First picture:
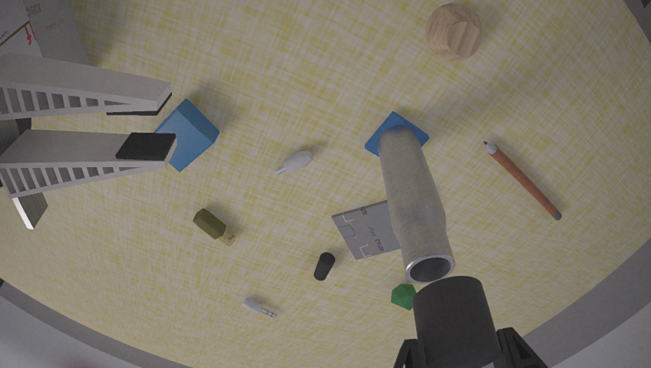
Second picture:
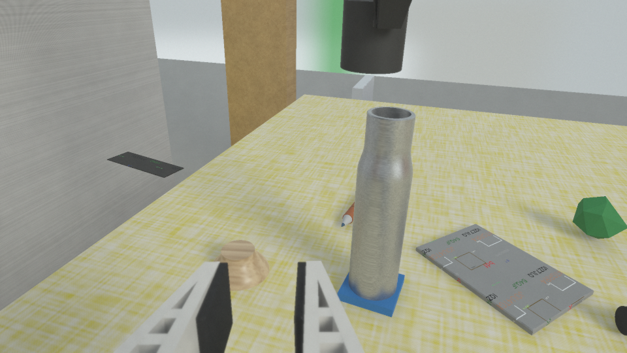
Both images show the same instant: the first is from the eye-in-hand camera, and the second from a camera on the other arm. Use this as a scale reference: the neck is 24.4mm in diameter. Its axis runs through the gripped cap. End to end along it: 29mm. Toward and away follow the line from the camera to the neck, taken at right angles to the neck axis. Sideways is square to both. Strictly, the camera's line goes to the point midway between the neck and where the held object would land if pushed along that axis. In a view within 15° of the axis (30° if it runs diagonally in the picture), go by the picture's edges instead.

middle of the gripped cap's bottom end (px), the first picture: [447, 295]
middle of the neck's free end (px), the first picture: [430, 270]
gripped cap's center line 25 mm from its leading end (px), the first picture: [459, 353]
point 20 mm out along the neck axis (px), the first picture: [438, 307]
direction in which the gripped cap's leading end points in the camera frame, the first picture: [0.02, -0.63, 0.78]
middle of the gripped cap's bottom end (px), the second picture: [370, 68]
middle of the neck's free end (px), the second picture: [391, 112]
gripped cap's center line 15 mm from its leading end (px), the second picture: [373, 35]
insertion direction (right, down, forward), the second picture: [-0.02, 0.90, 0.43]
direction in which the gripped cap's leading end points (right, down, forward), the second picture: [-0.02, 0.90, 0.43]
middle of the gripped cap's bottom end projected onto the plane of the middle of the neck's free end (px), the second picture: [366, 113]
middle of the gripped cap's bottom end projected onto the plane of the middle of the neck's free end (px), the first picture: [437, 253]

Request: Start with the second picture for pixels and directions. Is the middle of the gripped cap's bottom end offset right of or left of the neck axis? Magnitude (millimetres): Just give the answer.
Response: left, 12 mm

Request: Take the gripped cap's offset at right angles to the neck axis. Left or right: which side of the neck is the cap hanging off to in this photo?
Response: left

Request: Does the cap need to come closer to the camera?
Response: No.

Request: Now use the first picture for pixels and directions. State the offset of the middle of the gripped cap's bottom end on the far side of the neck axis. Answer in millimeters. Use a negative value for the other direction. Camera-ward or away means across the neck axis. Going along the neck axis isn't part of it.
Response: -12

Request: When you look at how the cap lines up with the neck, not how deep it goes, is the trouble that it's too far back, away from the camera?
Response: No
